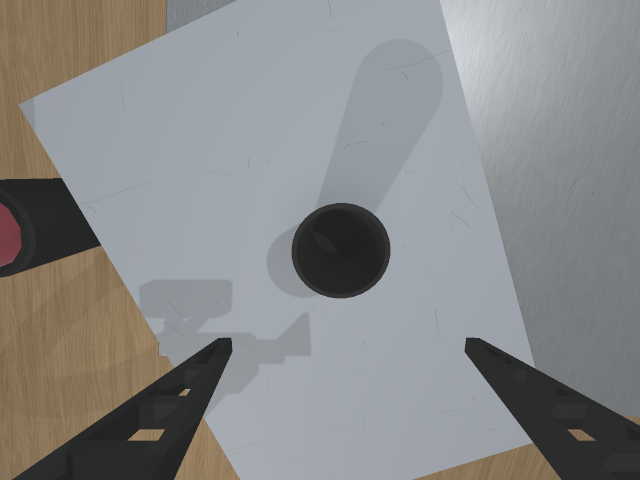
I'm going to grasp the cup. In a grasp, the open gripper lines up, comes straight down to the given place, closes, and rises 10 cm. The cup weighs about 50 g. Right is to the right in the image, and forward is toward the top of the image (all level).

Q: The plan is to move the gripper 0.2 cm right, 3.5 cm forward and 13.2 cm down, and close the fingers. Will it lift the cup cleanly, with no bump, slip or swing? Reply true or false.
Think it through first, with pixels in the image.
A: Open fingertips: (281, 207) and (390, 207)
Their height above the table: 4.5 cm
Way in: clear.
The fingers overlap it by 3.3 cm from their tips.
They meet a corner or a slope.
That's too steep for friction to hold.
Answer: false
